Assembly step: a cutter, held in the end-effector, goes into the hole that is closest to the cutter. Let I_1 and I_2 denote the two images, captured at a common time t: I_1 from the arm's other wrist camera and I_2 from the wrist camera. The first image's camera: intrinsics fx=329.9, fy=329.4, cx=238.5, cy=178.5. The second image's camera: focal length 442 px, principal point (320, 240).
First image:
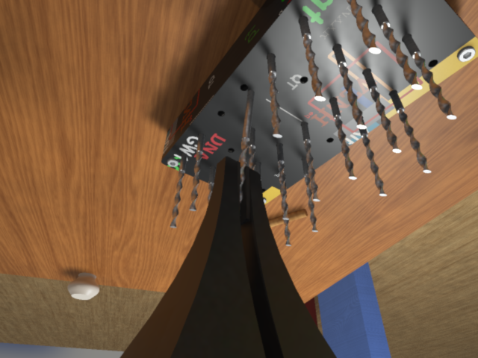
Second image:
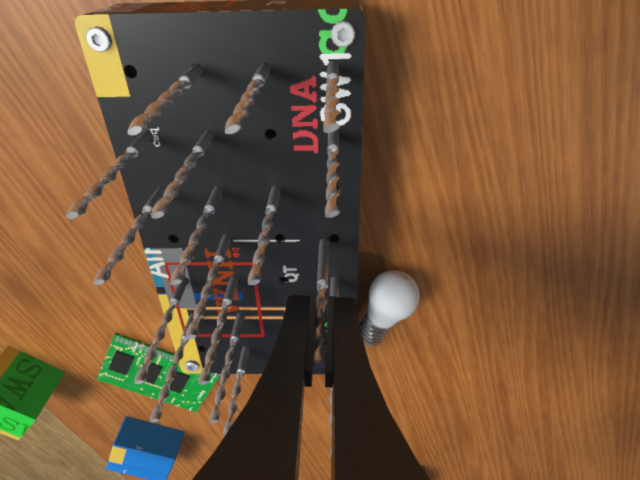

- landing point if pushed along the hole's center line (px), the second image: (324, 240)
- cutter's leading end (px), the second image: (324, 242)

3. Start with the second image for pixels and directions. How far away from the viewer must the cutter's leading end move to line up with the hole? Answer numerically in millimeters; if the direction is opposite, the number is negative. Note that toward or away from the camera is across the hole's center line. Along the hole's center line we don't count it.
-0.8

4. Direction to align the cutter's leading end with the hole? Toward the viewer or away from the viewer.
toward
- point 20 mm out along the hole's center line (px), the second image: (334, 277)
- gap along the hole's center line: 1.2 mm
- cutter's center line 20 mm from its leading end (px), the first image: (247, 128)
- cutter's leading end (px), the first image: (251, 92)
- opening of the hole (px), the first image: (244, 87)
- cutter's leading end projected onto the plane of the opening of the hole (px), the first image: (251, 90)
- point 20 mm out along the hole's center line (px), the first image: (243, 119)
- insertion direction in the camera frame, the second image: [0.03, -0.57, 0.82]
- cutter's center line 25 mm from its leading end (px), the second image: (322, 282)
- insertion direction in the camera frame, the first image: [0.01, -0.79, 0.61]
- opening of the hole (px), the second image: (334, 238)

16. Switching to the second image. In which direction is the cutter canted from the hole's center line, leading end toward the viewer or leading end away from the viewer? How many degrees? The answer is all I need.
8° away

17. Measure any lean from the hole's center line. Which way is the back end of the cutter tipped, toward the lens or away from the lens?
Toward the lens

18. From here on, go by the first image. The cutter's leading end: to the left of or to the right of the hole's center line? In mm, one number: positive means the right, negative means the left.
3.1

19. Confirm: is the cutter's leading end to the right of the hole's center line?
yes
